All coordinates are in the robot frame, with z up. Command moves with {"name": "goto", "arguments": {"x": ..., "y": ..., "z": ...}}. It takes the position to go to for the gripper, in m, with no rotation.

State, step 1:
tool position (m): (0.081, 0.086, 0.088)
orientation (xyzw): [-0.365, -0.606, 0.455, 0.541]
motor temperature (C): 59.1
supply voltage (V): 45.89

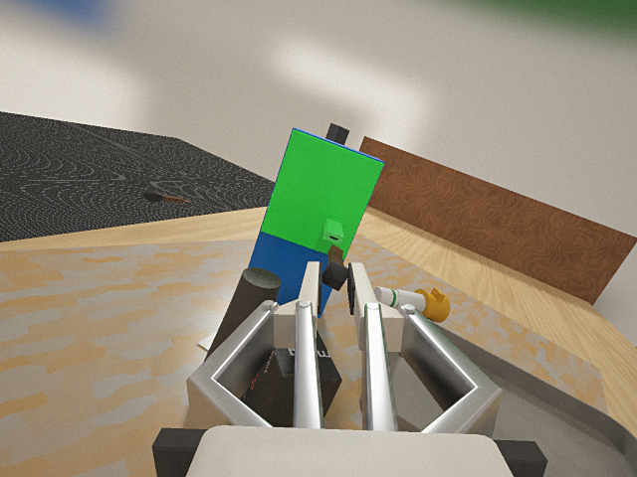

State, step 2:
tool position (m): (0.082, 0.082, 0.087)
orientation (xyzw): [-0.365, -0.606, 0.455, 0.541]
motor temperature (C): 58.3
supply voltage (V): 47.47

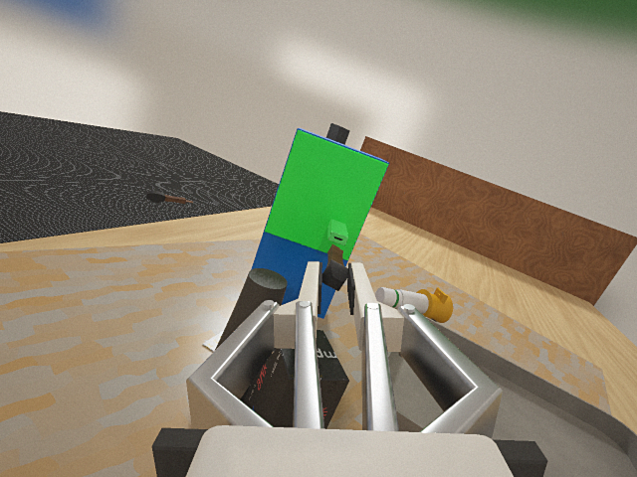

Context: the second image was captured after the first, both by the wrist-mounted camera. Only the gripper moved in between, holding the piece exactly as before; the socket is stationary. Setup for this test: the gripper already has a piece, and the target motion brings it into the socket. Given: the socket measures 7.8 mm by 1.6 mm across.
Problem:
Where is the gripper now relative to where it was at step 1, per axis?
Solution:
(0.001, -0.004, -0.001)

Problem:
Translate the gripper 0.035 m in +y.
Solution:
{"name": "goto", "arguments": {"x": 0.082, "y": 0.117, "z": 0.087}}
